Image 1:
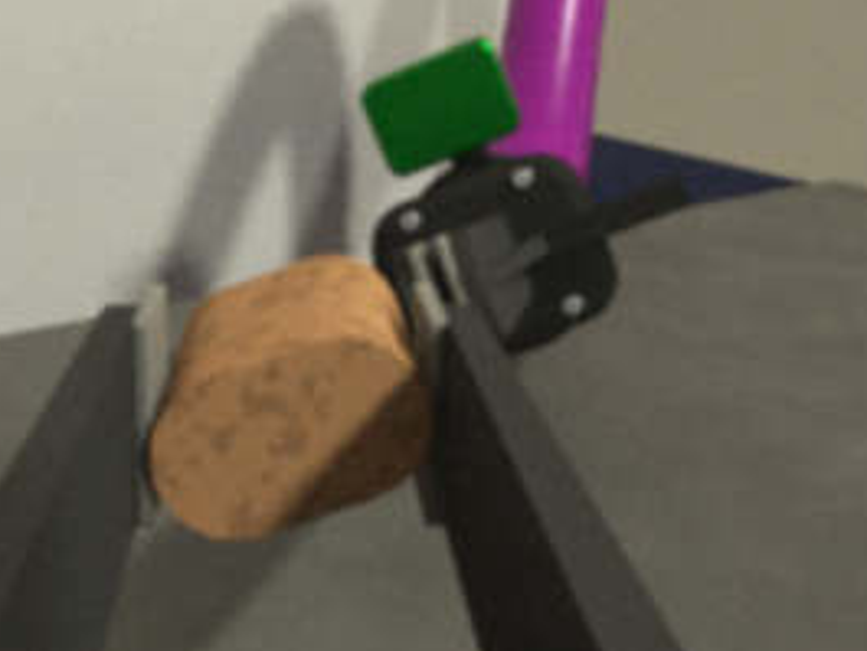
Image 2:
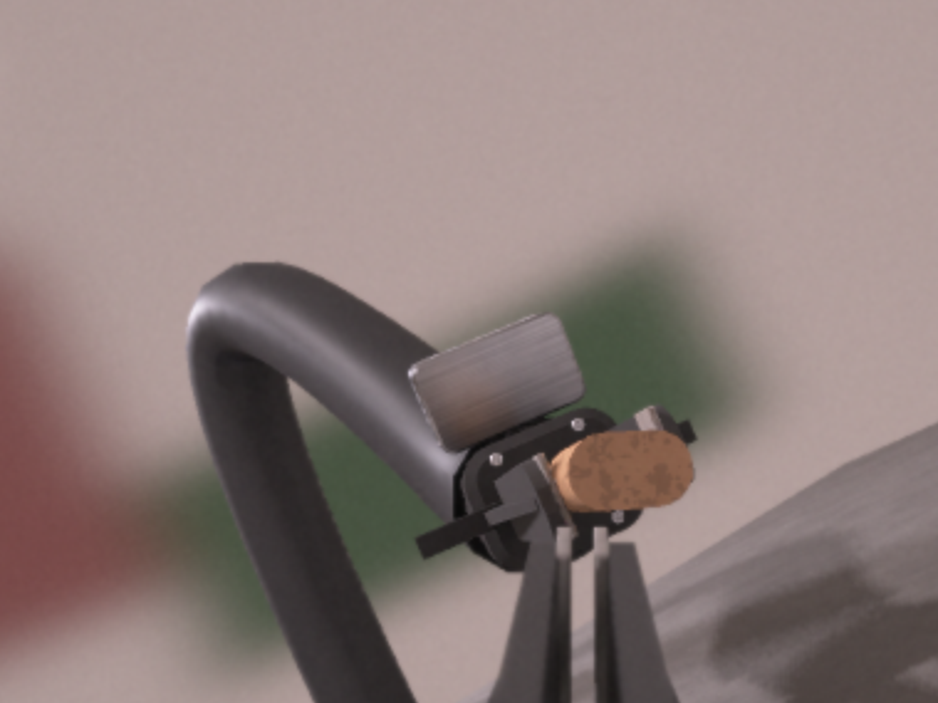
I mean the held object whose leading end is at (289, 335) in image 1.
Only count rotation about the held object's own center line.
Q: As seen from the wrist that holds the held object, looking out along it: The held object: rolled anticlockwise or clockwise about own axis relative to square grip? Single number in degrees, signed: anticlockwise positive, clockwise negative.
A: 20
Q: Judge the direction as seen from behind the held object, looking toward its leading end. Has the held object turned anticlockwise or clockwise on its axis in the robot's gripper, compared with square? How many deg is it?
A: 20° anticlockwise
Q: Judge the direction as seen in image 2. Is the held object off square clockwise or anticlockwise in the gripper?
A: Clockwise
